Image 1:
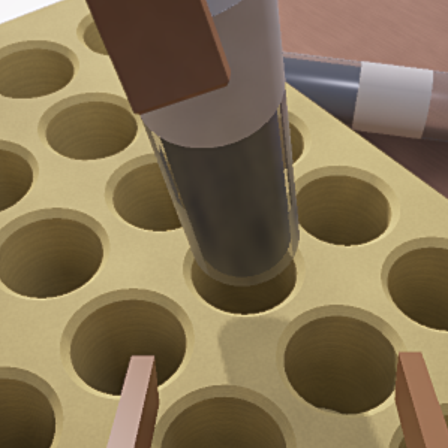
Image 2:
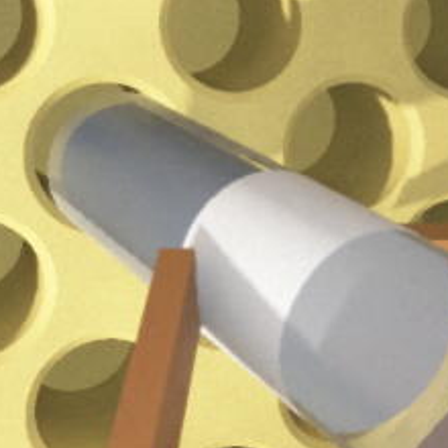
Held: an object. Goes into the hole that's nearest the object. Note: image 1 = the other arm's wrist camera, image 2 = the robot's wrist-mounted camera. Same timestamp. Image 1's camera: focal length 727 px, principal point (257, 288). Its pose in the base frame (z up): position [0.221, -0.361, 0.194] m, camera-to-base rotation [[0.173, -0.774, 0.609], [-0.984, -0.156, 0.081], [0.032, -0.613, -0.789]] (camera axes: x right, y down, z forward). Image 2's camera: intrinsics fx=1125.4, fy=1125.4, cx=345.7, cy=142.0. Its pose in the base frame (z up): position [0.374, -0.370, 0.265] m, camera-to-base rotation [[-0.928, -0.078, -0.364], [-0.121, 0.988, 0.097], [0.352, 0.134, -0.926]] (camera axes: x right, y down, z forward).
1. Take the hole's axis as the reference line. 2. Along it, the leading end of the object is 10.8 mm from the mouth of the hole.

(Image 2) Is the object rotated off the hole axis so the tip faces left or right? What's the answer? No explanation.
left
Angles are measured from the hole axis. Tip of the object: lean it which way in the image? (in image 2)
Right
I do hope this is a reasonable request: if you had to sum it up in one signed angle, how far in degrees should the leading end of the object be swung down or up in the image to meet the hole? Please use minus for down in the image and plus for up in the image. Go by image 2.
-7°
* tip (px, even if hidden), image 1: (245, 238)
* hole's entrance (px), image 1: (244, 267)
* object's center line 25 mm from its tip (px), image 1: (231, 181)
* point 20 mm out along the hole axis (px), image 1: (245, 212)
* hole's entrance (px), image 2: (108, 154)
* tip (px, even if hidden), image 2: (117, 162)
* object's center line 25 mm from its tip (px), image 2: (175, 201)
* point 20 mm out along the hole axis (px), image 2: (125, 171)
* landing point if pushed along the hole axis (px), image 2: (108, 154)
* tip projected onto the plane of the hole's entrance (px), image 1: (244, 267)
